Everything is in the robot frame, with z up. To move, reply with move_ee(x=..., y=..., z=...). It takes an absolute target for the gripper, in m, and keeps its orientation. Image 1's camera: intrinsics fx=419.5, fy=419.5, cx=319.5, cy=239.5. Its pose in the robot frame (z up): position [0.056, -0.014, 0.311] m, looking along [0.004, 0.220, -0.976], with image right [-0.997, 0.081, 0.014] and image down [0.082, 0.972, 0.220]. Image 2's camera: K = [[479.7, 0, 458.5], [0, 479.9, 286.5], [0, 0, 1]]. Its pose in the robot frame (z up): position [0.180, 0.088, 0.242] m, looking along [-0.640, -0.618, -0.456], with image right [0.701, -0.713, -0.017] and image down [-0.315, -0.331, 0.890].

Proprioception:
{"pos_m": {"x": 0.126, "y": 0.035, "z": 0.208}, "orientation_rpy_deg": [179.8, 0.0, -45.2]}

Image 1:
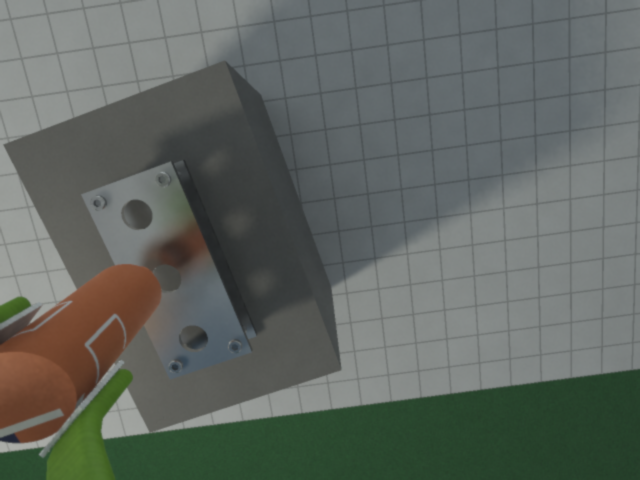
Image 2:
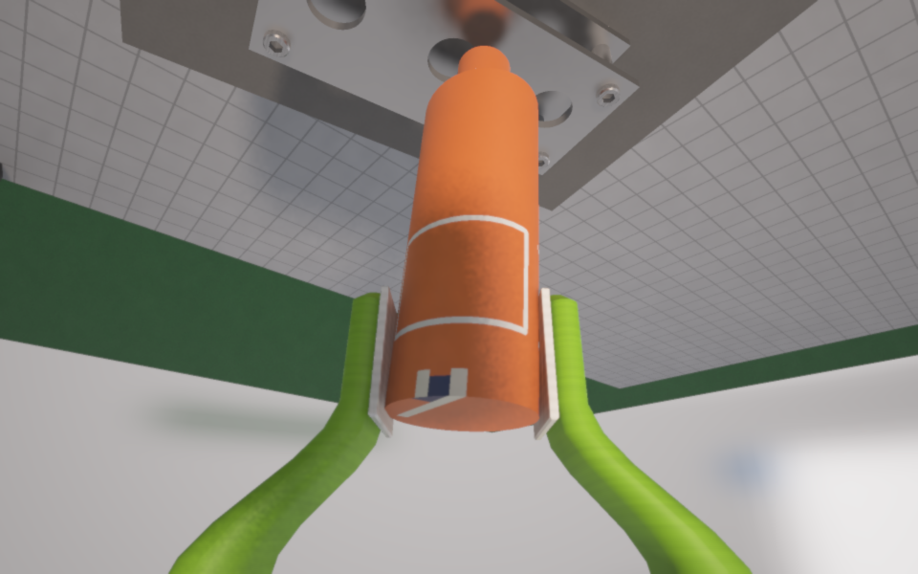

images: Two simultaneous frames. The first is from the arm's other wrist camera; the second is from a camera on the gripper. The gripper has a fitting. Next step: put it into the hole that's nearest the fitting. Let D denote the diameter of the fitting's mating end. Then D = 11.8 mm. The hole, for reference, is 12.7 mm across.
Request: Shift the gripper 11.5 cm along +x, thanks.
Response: move_ee(x=0.241, y=0.035, z=0.208)
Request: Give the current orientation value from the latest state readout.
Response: [179.8, 0.0, -45.2]
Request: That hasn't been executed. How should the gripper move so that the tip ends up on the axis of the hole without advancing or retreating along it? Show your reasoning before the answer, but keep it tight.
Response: Now at {"x": 0.126, "y": 0.035, "z": 0.208}
Move by {"x": -0.008, "y": 0.003, "z": 0.000}
x: 0.126 - 0.008 = 0.118
y: 0.035 + 0.003 = 0.038
z: 0.208 + 0.000 = 0.208
=> move_ee(x=0.118, y=0.038, z=0.208)
